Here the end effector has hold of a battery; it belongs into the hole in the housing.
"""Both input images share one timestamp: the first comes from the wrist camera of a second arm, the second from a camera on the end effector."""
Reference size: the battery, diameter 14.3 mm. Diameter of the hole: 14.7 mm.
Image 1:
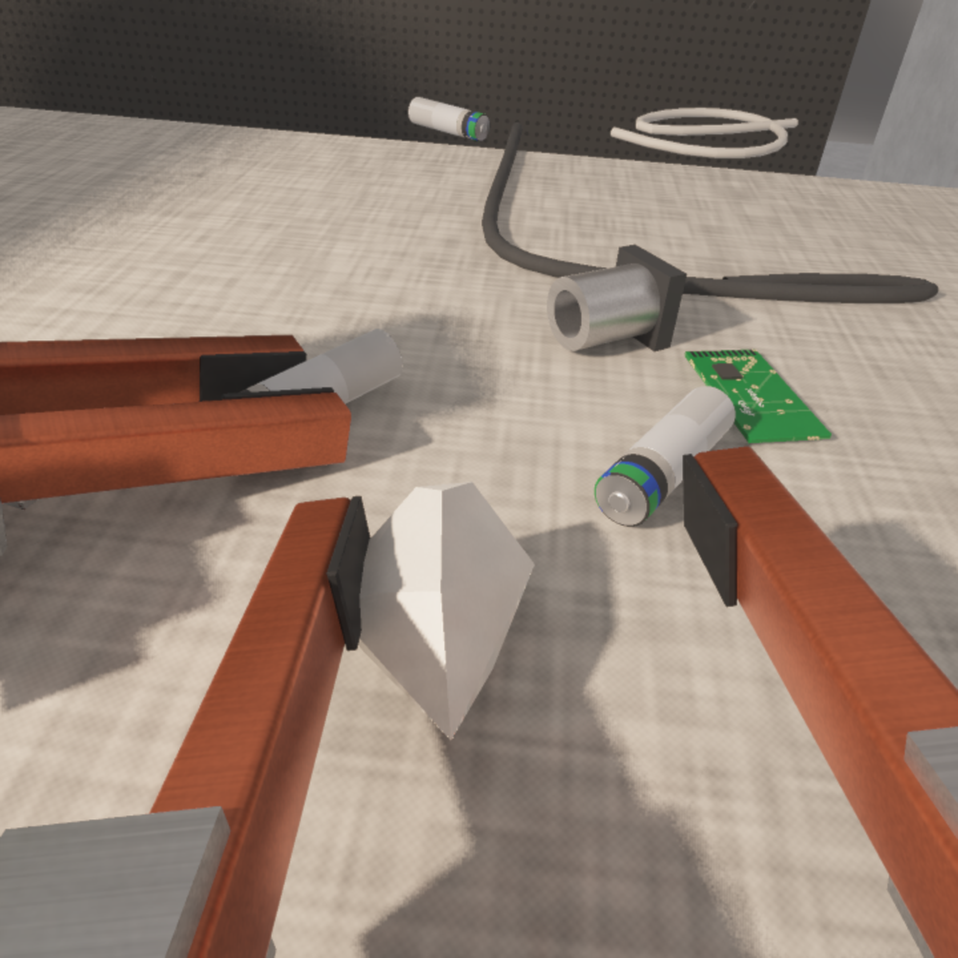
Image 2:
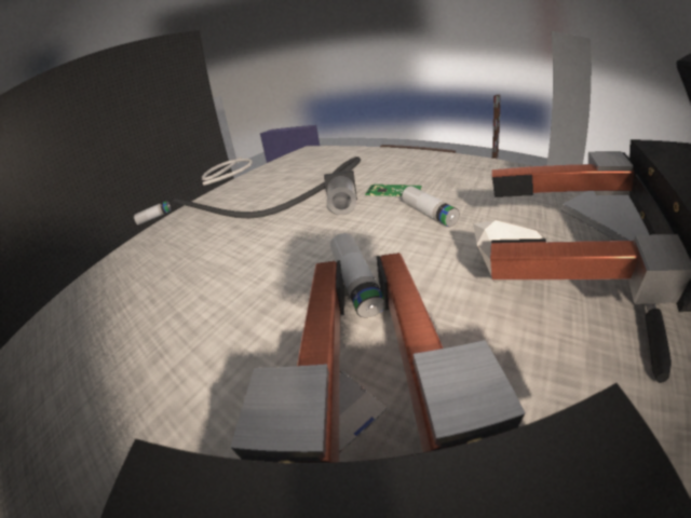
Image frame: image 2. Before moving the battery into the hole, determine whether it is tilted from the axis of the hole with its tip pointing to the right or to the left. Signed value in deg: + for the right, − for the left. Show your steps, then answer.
Tip at [342, 243]
50 mm back along its center line: [371, 307]
If it were straight, that would be at [345, 305]
The difference has a component of 27.0 px to the right
At about 2.3 px/mm, that's 27.0 / 2.3 = 11.7 mm
Its tail end leans asin(11.7 / 50) = 14° that way, so its tip points to the left
Answer: -14

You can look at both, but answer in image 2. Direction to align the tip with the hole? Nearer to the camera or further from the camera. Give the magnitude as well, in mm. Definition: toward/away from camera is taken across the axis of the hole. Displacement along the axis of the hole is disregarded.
nearer, 0.4 mm

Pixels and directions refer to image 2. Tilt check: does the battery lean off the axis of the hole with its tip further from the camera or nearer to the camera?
nearer
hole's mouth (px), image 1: [567, 314]
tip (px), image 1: [387, 352]
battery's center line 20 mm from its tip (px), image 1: [327, 382]
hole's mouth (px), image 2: [341, 201]
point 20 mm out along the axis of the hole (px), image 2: [342, 212]
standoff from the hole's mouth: 59.6 mm
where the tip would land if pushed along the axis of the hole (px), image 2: [340, 201]
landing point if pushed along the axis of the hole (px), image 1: [565, 313]

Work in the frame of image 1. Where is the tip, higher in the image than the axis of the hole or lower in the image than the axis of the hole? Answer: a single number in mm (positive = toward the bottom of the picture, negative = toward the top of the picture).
-0.3

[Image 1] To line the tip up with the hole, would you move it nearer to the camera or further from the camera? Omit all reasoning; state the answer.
nearer
